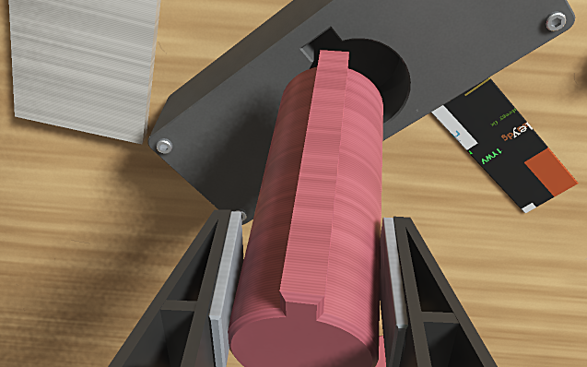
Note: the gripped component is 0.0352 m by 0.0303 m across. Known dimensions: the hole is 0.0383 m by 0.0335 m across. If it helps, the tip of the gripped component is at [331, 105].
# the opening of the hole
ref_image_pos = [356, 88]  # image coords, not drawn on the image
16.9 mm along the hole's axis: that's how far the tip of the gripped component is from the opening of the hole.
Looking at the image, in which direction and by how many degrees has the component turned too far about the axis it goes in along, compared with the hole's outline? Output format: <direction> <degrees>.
clockwise 39.4

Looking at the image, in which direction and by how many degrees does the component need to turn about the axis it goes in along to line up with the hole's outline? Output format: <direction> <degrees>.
counterclockwise 39.4

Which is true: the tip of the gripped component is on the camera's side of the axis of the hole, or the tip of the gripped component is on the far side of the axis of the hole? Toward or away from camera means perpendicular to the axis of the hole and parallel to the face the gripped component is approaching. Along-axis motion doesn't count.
camera's side

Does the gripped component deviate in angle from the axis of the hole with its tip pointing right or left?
right

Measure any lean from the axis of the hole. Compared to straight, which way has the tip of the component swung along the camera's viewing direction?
Toward the camera

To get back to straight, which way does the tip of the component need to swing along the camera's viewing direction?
Away from the camera

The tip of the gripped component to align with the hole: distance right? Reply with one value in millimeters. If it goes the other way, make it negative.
7.9

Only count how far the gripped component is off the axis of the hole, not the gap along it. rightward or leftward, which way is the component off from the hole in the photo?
leftward
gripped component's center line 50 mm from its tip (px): [315, 238]
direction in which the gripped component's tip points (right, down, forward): [0.13, -0.67, 0.73]
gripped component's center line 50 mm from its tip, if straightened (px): [333, 216]
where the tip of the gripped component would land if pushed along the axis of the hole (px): [331, 79]
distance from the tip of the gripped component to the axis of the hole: 8.7 mm
